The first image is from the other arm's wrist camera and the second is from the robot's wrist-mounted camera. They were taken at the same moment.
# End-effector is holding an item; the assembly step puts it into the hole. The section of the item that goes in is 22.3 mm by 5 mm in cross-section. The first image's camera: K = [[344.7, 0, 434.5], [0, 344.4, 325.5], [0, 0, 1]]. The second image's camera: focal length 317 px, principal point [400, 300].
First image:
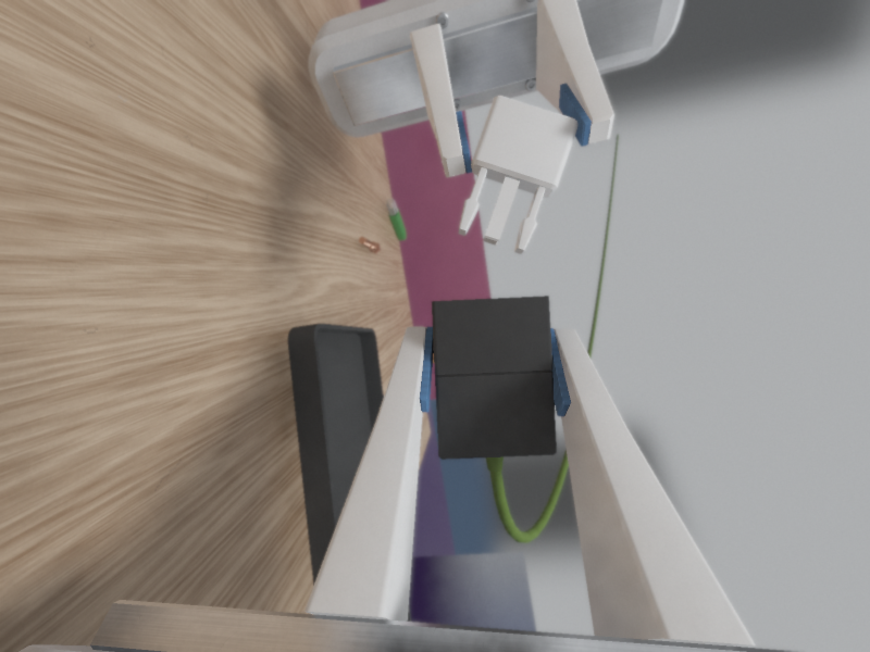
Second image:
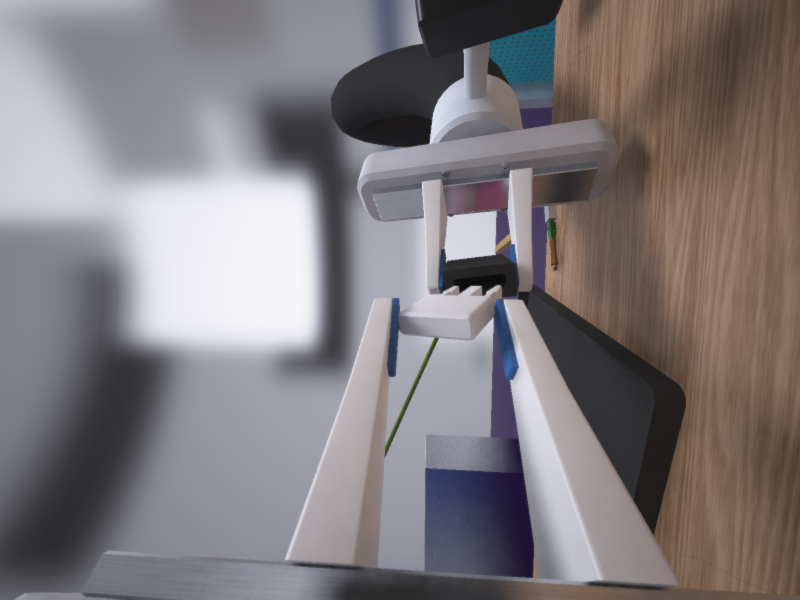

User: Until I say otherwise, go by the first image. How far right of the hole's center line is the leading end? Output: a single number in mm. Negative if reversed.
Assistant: +1.9

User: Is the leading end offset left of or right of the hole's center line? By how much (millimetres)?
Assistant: right, 1.9 mm

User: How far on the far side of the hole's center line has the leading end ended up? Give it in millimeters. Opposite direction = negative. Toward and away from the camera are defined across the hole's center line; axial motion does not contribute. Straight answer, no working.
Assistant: +0.4

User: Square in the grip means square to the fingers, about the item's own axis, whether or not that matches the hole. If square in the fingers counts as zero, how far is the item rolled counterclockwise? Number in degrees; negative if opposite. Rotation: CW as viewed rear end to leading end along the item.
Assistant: +8.7

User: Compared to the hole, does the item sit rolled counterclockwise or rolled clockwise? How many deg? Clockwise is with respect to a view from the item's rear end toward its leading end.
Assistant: clockwise, 0.9°

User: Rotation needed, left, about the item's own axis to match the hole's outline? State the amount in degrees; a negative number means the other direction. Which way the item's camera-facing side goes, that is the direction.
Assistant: -0.9

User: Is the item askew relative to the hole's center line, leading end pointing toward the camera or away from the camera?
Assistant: toward

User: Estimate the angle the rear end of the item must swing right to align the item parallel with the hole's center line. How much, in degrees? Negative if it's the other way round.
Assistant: -21.3
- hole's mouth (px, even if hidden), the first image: [486, 300]
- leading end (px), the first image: [490, 241]
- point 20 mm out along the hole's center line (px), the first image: [483, 233]
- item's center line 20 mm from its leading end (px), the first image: [512, 179]
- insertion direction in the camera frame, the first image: [0.05, 1.00, -0.01]
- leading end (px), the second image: [477, 291]
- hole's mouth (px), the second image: [479, 283]
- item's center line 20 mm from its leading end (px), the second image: [458, 306]
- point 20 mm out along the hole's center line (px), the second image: [482, 292]
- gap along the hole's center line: 17.5 mm
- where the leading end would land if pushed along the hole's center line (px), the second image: [475, 283]
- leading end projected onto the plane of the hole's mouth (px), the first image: [493, 300]
